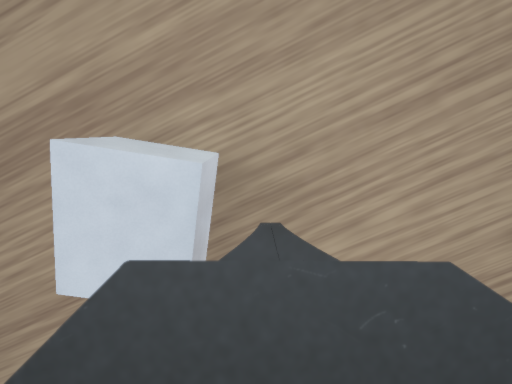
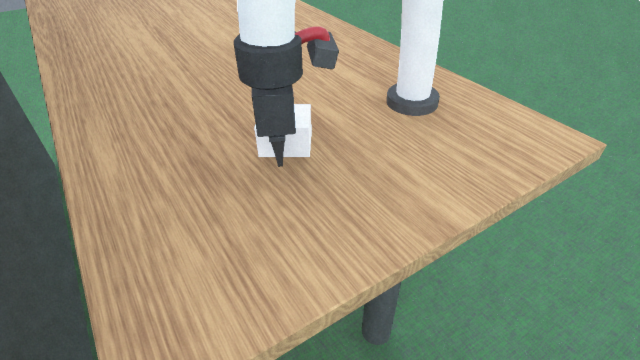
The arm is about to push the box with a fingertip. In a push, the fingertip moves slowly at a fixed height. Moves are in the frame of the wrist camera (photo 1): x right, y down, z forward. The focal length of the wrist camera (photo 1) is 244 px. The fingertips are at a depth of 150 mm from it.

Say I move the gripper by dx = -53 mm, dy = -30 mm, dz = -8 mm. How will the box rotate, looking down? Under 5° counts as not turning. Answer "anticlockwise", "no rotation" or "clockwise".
anticlockwise
